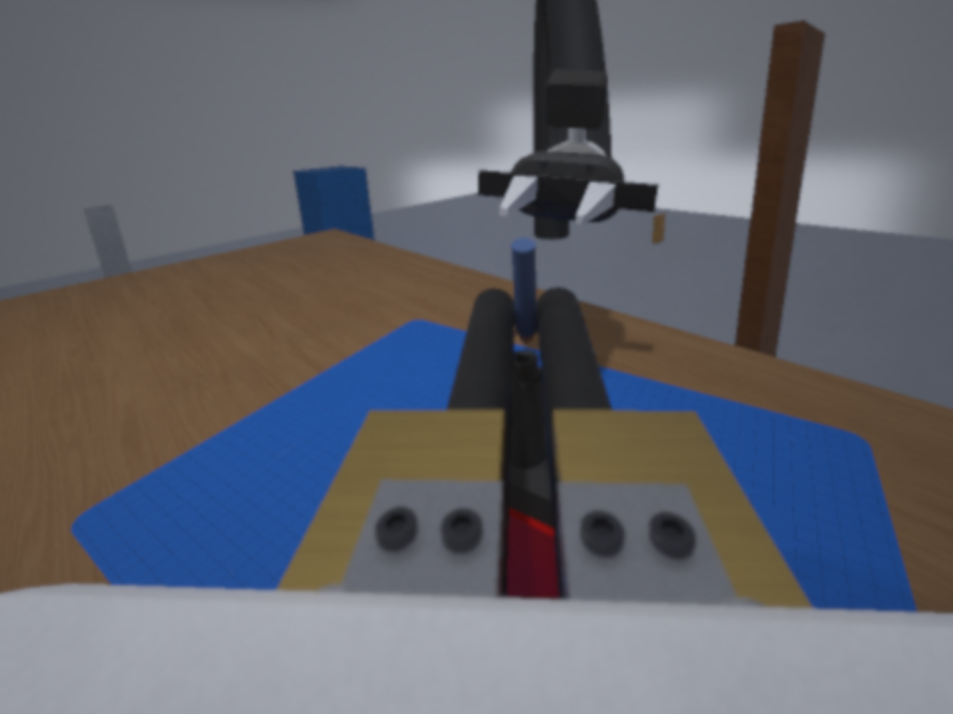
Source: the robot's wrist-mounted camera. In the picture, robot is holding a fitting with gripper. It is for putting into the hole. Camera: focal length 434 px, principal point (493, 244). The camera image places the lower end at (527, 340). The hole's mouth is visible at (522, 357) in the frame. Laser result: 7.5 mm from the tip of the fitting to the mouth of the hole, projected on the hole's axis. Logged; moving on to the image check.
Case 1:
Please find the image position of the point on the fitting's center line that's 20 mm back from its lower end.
(525, 292)
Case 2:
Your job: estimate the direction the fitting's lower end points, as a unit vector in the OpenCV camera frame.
[0.07, 0.83, 0.55]
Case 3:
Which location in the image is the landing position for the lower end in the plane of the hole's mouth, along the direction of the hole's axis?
(527, 361)
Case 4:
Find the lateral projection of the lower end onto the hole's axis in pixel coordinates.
(522, 337)
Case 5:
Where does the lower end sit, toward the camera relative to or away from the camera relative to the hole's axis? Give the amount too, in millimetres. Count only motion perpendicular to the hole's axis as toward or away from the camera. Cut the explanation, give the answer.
2 mm toward
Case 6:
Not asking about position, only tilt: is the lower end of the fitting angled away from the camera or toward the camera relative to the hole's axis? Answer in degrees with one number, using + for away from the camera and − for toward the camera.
17
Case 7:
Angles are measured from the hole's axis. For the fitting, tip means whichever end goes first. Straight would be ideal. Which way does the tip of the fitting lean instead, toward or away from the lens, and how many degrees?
Away from the lens, 17°
